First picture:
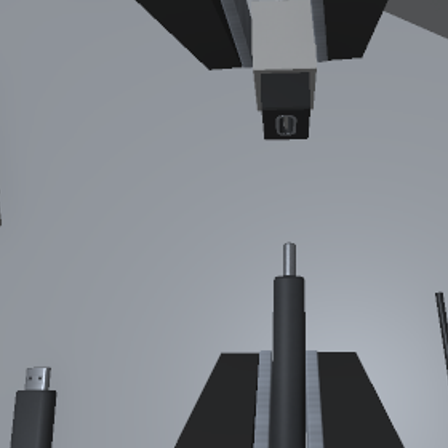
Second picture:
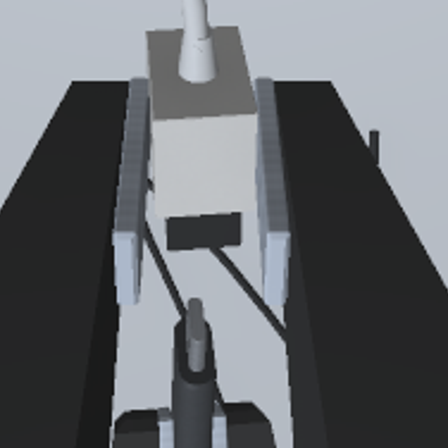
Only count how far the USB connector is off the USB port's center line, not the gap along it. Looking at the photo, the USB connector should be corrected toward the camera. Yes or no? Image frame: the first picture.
Yes
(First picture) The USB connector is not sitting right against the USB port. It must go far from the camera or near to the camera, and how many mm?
Near to the camera, by 2 mm.
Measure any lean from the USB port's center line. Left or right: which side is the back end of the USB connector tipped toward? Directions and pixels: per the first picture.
Left
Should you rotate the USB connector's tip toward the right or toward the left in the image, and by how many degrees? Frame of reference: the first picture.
Toward the left, 2°
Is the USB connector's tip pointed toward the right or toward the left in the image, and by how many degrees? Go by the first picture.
Toward the right, 2°
